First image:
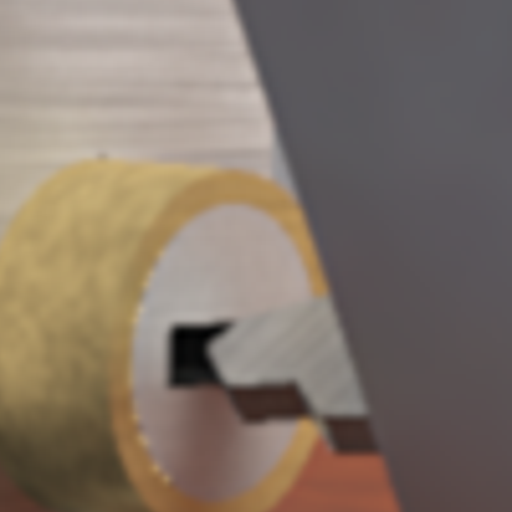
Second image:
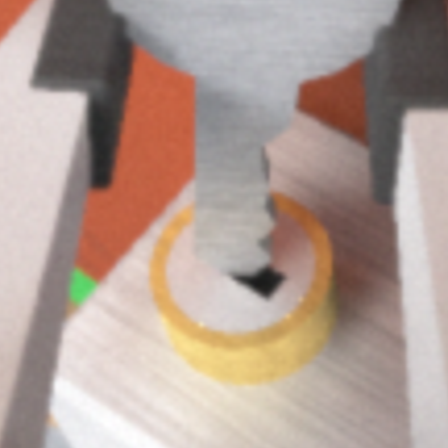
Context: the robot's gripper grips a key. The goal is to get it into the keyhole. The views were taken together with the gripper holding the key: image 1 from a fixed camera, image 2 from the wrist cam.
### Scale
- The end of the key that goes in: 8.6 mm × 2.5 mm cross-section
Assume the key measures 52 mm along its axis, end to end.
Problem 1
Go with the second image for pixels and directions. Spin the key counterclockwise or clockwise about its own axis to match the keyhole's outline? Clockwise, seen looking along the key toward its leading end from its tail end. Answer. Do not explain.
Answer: clockwise

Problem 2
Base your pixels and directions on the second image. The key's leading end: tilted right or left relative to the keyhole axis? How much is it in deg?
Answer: 9° left

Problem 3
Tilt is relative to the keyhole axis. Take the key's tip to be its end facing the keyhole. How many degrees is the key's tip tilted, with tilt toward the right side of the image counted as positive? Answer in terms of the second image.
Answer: -9°
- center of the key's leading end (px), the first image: (232, 353)
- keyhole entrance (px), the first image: (225, 352)
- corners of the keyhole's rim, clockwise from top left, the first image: (167, 324), (283, 316), (281, 380), (164, 390)
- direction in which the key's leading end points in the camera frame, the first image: [-0.63, -0.19, 0.76]
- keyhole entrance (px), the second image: (240, 266)
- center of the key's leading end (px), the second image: (238, 263)
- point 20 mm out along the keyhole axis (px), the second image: (210, 153)
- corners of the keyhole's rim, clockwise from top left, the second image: (213, 231), (288, 277), (268, 301), (193, 254)
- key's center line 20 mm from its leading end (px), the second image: (244, 143)
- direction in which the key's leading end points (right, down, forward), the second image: [-0.04, 0.73, 0.68]
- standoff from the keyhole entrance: 0.4 mm
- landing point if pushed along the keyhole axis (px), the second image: (239, 265)
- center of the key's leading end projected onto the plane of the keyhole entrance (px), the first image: (226, 352)
